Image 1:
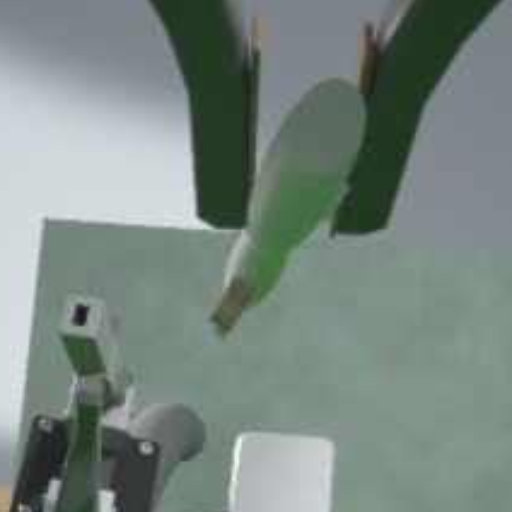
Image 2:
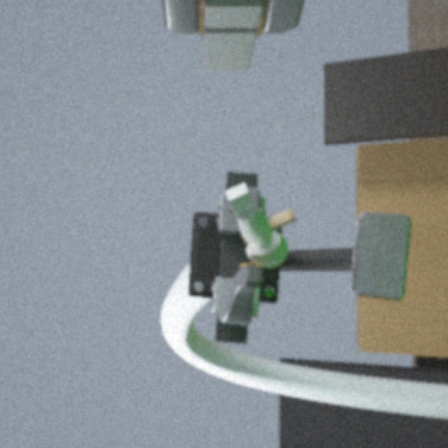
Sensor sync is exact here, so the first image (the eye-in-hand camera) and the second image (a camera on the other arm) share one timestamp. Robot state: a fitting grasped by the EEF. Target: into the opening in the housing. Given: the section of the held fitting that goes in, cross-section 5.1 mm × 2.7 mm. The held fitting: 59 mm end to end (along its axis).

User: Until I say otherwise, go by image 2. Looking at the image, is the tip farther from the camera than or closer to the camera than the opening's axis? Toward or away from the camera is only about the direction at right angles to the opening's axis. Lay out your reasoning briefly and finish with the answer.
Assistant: Image 2: tip at [236, 191], opening at [226, 53]
Image 1: tip at [224, 326], opening at [80, 315]
Let g be the gap along the axis, d the offset away from image 2's camera, and s the offset to the right in image 2
s ≈ 8.3 mm
In image 2 it looks 29.1 mm out along the axis: 0.49 g - 0.87 d + 0.07 s = 29.1
In image 1 it looks -9.7 mm out along the axis: 0.66 g + 0.22 d - 0.72 s = -9.7
Solving: g = 4.4 mm, d = -30.3 mm
So: Closer
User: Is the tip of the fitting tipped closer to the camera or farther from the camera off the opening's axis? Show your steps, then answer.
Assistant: Tip at [236, 191]
50 mm back along its center line: [268, 250]
If it were straight, that would be at [225, 219]
The difference has a component of 23.7 px closer to the camera
At about 2.8 px/mm, that's 23.7 / 2.8 = 8.5 mm
Its tail end leans asin(8.5 / 50) = 10° that way, so its tip points farther from the camera
So: Farther
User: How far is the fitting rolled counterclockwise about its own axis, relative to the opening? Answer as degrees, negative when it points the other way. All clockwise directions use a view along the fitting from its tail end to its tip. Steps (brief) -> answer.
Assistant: Across its tip, its midline runs from [227, 196] to [246, 187]
Matched to the opening, that would run from [226, 192] to [247, 190]
So it's rolled about 22° clockwise
So: -22
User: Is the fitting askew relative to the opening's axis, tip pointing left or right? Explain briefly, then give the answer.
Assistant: Tip at [236, 191]
50 mm back along its center line: [268, 250]
If it were straight, that would be at [225, 219]
The difference has a component of 46.7 px right
At about 2.82 px/mm, that's 46.7 / 2.82 = 16.6 mm
Its tail end leans asin(16.6 / 50) = 19° that way, so its tip points left
So: Left
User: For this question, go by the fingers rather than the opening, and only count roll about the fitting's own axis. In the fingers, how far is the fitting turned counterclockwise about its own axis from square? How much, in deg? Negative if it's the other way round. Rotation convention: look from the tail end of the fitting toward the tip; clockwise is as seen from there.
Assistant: -28
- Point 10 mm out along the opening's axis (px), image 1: [68, 280]
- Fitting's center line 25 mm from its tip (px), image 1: [252, 273]
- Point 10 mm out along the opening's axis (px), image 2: [224, 74]
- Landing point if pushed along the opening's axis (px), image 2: [238, 187]
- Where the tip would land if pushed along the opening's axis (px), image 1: [224, 340]
